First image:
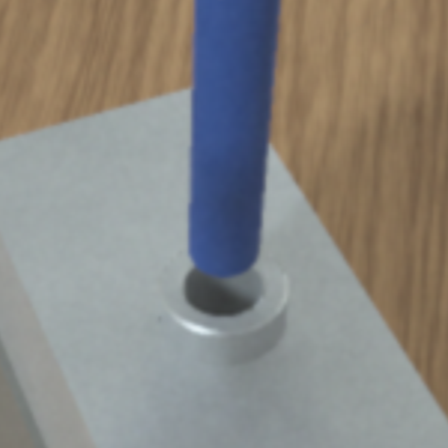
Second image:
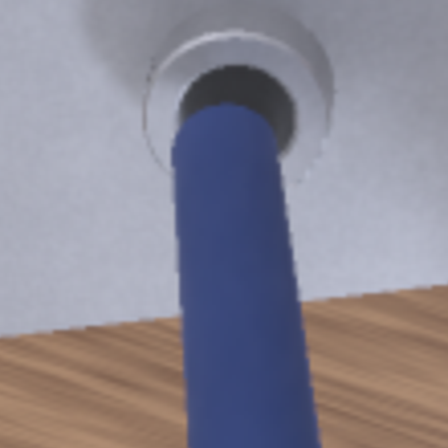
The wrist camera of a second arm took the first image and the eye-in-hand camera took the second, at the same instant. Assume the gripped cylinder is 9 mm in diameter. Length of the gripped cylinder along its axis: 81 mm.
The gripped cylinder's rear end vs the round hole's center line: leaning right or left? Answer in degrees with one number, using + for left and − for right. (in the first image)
-1
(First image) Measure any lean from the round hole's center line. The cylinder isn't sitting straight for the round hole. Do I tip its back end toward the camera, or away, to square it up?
Away
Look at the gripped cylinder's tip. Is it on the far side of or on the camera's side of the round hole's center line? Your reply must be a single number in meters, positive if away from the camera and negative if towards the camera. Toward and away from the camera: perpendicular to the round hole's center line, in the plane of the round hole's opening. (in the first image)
0.0005
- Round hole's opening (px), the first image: [223, 284]
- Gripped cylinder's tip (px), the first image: [223, 248]
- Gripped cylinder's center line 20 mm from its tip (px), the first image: [229, 144]
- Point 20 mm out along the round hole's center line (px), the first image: [224, 170]
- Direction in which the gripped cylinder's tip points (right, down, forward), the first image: [0.06, 0.58, 0.81]
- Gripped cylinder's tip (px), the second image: [224, 152]
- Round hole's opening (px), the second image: [235, 121]
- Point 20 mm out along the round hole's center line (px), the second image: [216, 234]
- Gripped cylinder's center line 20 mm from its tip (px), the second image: [236, 273]
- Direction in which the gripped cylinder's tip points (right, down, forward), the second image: [0.03, -0.60, 0.80]
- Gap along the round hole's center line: 0.0062 m
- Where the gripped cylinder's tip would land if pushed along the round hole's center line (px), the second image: [230, 120]
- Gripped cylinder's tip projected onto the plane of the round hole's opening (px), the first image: [223, 281]
